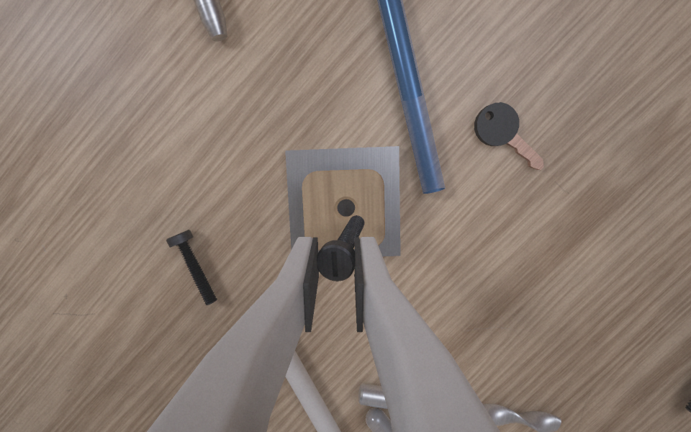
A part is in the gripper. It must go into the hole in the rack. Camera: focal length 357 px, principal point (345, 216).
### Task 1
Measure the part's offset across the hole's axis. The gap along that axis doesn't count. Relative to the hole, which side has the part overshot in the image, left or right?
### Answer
Right
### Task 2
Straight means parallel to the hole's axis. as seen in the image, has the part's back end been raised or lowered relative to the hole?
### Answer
it's been lowered.
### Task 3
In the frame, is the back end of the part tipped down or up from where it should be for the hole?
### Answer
down
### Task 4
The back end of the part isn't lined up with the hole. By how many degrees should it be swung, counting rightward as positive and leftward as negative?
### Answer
+12°
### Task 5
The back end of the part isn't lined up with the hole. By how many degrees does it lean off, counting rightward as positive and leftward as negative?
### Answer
-12°
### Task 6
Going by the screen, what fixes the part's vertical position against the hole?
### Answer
Bring it higher
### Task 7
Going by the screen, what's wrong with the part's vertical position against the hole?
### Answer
It's low
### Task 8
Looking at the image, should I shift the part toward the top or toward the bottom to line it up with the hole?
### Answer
Shift it toward the top of the image.
